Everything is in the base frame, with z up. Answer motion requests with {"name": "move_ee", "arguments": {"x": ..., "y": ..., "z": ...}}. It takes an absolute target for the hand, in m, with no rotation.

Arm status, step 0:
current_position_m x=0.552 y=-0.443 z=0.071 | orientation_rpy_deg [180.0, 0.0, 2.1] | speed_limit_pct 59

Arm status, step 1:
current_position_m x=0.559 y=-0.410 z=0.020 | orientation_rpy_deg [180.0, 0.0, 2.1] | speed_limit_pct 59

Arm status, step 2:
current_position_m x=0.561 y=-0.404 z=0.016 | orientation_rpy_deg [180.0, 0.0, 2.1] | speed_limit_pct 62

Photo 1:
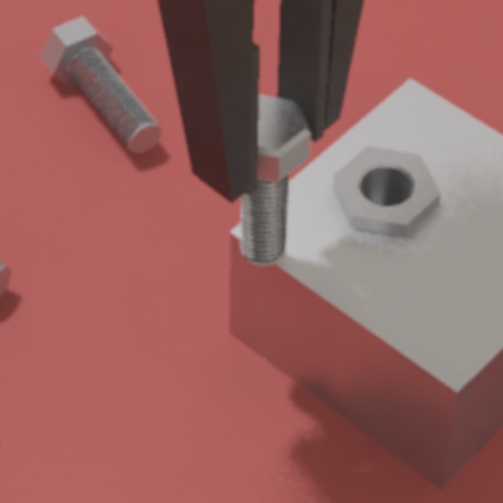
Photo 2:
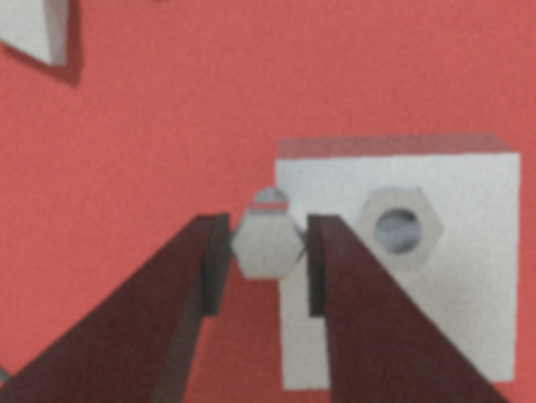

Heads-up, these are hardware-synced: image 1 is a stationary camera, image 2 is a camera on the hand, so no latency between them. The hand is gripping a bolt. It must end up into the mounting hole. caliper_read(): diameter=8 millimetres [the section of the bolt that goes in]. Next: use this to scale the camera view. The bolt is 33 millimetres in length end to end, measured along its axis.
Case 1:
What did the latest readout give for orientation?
[180.0, 0.0, 2.1]
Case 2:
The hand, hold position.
{"name": "move_ee", "arguments": {"x": 0.561, "y": -0.404, "z": 0.016}}
